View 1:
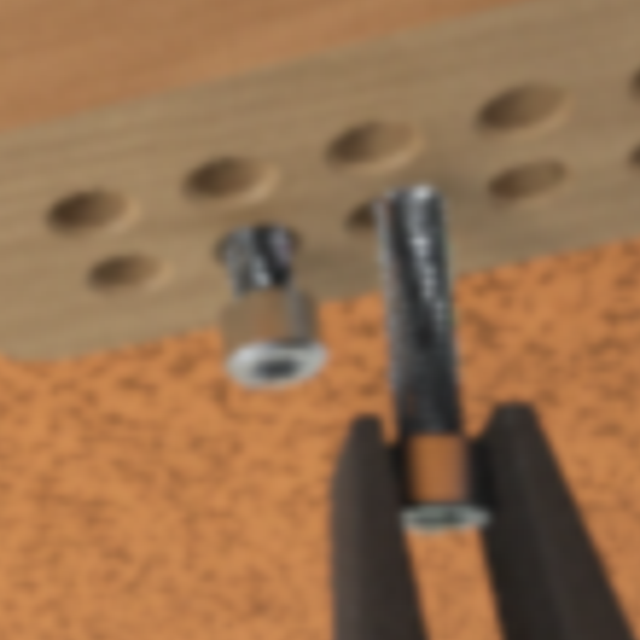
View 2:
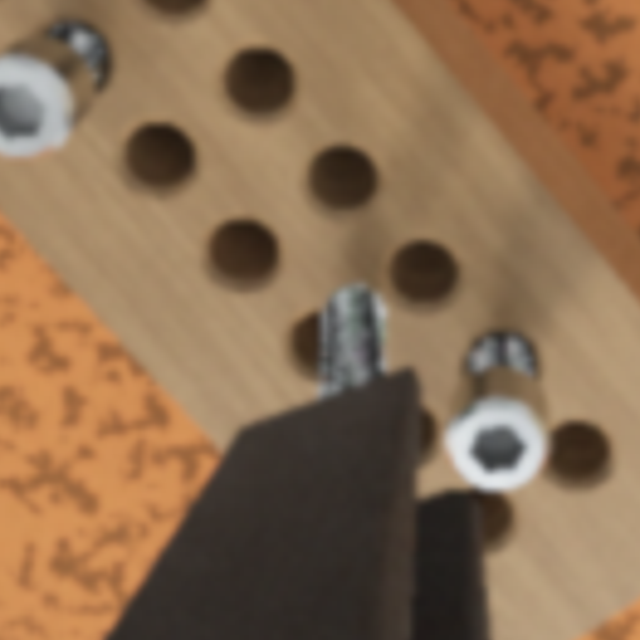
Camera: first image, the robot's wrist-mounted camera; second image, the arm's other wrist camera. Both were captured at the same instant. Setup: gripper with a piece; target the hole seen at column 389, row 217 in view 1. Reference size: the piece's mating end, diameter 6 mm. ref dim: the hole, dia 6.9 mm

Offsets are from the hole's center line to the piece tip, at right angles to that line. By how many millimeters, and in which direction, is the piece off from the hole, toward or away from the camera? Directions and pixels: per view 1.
6.5 mm toward the camera
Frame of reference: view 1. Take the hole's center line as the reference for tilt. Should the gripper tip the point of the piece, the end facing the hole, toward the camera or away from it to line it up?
Away from it
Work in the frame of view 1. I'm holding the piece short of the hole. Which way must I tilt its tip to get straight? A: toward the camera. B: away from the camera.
B
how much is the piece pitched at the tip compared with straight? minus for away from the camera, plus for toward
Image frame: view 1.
+4°
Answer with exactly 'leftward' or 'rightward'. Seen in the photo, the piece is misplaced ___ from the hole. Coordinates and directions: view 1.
rightward
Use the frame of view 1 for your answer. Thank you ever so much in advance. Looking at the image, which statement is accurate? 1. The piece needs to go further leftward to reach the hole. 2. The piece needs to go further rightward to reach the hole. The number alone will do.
1
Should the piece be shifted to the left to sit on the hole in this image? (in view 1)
Yes
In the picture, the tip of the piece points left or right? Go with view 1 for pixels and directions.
right
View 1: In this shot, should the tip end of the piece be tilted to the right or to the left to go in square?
It should be tilted to the left.
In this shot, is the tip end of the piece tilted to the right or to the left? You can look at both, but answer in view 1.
It's tilted to the right.
